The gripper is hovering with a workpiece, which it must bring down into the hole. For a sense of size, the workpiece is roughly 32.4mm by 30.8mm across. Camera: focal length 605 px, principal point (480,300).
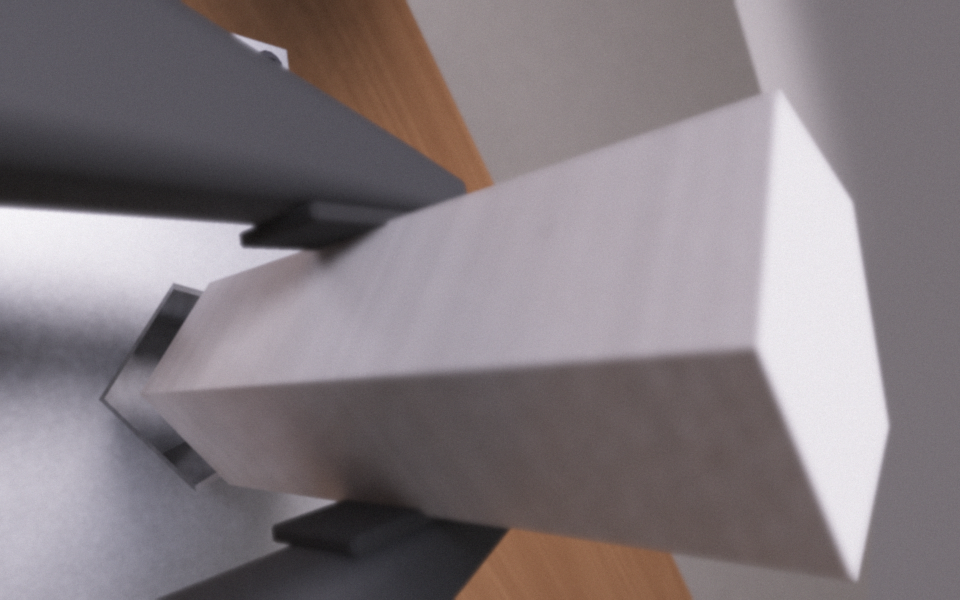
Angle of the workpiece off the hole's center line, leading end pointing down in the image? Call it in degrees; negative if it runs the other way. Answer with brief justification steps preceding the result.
Leading end at (250,378)
50 mm back along its center line: (468,357)
If it were straight, that would be at (476,352)
The difference has a component of 4.1 px down in the image
At about 8.92 px/mm, that's 4.1 / 8.92 = 0.5 mm
Its tail end leans asin(0.5 / 50) = 1° that way, so its leading end points up in the image
Answer: -1
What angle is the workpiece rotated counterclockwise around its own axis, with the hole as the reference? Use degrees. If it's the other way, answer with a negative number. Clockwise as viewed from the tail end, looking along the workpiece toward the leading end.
-1
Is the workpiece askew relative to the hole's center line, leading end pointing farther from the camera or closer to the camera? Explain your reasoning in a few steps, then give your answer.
Leading end at (250,378)
50 mm back along its center line: (468,357)
If it were straight, that would be at (476,352)
The difference has a component of 8.5 px closer to the camera
At about 5.87 px/mm, that's 8.5 / 5.87 = 1.4 mm
Its tail end leans asin(1.4 / 50) = 2° that way, so its leading end points farther from the camera
Answer: farther
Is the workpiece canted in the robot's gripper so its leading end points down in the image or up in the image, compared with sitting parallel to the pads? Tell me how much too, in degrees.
1° up
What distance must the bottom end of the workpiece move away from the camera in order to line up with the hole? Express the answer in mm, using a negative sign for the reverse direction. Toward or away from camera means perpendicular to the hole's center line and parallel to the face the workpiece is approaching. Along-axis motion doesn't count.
1.1
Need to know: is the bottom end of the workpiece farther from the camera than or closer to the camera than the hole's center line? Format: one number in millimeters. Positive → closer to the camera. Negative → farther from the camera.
1.1
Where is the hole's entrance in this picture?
(217,381)
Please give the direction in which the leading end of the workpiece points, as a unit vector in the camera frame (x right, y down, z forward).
[-0.74, 0.13, 0.66]
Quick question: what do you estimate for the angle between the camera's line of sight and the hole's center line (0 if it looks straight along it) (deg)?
26
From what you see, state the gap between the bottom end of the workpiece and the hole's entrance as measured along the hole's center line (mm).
13.6
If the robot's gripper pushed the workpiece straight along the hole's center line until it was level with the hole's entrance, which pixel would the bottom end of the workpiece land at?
(211,382)
